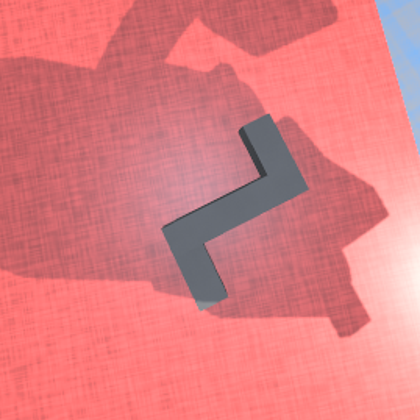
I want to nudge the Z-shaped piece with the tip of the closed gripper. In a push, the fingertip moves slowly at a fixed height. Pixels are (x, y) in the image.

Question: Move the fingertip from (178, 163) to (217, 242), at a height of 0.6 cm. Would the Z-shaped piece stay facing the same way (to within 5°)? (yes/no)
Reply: no
